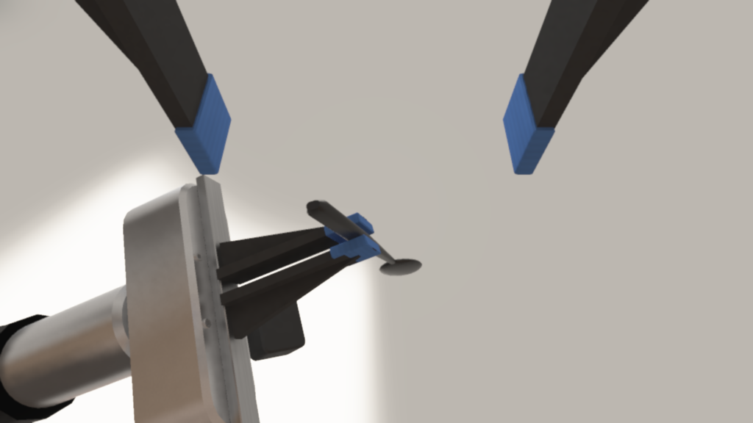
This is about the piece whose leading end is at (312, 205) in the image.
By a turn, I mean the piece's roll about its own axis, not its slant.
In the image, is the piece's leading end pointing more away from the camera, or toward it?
Toward
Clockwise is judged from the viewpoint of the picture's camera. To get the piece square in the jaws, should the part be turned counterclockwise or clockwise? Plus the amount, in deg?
Counterclockwise, 7 degrees
